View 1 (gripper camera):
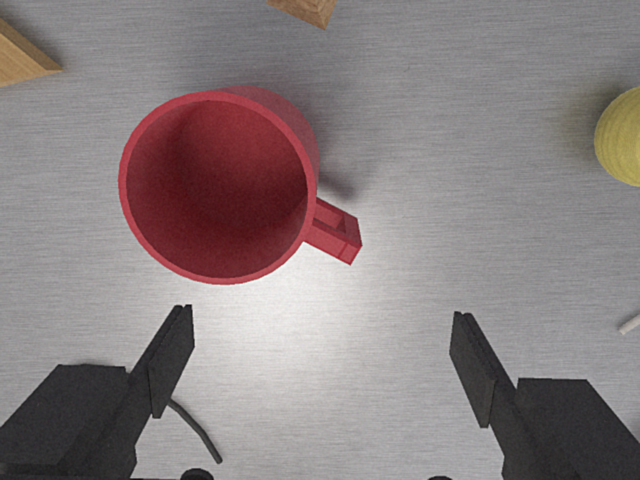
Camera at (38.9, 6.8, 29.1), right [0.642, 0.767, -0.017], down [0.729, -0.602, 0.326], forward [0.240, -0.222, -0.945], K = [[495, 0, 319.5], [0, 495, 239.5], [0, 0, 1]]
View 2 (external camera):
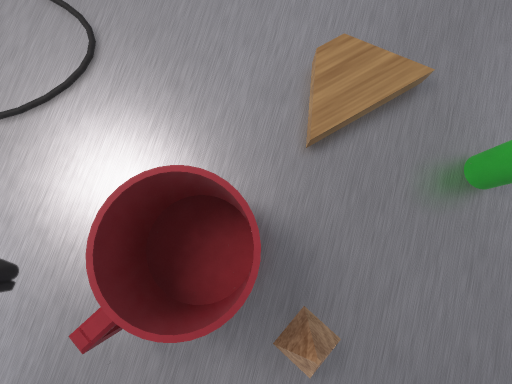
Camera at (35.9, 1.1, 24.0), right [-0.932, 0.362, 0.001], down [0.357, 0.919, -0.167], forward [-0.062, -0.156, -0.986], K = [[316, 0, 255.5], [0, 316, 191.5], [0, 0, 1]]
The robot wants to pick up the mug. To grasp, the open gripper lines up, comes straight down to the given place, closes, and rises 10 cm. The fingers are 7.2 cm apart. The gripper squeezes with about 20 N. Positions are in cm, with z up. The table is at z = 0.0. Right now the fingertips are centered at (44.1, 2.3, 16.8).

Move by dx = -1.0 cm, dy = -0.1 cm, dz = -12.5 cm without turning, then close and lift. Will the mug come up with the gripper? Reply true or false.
true
